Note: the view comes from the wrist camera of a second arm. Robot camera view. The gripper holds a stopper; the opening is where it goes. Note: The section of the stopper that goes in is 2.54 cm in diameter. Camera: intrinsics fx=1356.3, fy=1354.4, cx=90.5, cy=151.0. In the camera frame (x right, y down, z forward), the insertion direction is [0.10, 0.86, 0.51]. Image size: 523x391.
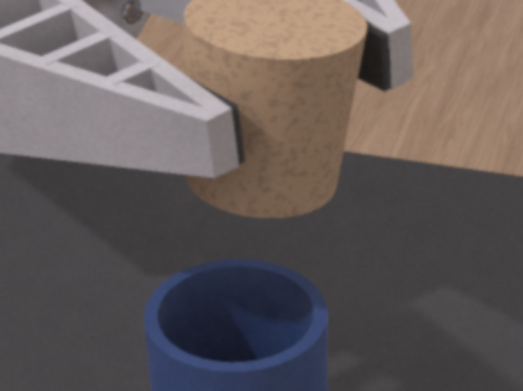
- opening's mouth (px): (235, 312)
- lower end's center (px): (260, 177)
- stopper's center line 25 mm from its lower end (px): (273, 34)
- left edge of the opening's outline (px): (157, 314)
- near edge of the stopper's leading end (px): (263, 217)
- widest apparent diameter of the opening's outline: 156 px
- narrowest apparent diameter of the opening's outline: 96 px
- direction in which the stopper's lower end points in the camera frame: [-0.01, 0.86, 0.50]
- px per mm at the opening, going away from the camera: 3.7
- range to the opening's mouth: 22.6 cm
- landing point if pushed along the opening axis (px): (264, 294)
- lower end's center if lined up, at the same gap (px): (228, 193)
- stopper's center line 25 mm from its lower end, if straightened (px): (255, 35)
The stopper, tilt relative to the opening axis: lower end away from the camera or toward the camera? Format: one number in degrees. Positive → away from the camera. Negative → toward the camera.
-1
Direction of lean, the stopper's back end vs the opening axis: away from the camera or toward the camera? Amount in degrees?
away, 1°
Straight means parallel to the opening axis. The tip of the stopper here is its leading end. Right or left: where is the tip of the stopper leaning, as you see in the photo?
left
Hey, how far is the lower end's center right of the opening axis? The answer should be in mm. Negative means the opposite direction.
5
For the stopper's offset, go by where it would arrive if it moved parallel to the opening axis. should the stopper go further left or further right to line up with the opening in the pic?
further left
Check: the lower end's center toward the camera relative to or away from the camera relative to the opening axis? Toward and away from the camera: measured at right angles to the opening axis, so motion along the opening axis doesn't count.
away
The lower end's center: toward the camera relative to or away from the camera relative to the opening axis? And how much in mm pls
away, 4 mm
